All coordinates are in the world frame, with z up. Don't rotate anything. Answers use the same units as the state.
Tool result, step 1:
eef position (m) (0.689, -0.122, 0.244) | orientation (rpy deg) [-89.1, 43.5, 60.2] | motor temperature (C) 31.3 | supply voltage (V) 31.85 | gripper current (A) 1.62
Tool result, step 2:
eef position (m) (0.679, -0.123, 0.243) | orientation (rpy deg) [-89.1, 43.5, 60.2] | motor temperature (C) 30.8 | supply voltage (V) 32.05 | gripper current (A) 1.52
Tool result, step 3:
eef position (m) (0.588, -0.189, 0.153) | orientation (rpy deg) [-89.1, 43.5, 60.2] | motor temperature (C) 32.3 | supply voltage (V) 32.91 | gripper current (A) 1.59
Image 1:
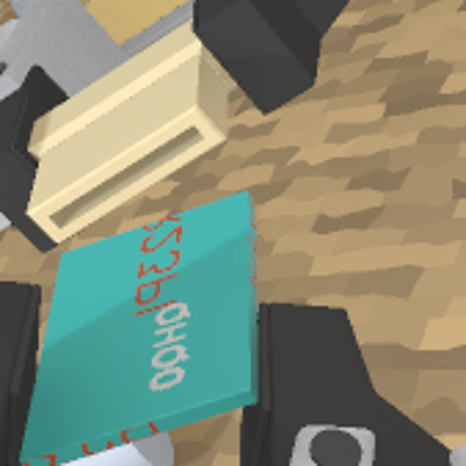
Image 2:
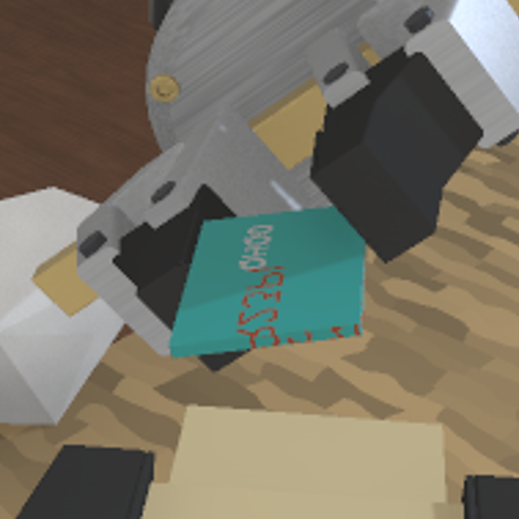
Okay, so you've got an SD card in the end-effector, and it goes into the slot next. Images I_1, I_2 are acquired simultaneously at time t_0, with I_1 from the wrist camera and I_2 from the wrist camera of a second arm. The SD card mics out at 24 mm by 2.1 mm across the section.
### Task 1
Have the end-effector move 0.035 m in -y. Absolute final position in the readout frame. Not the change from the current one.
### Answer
(0.588, -0.224, 0.153)
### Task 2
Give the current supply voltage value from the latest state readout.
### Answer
32.91 V
